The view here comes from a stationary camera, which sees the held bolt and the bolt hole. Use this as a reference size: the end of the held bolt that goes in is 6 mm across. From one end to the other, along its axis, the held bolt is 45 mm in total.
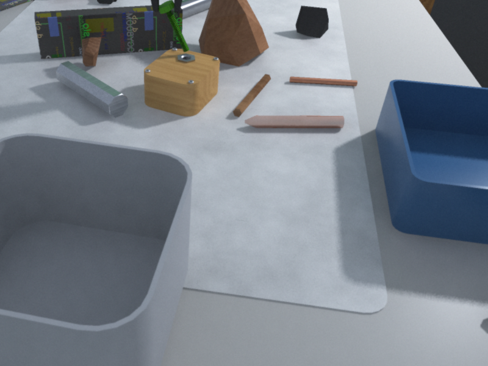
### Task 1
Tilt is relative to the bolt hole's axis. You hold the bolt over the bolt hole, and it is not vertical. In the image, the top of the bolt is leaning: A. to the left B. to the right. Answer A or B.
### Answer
A

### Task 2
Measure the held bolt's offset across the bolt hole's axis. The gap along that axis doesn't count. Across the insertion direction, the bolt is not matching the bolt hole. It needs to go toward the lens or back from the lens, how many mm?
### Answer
Toward the lens, 9.4 mm.
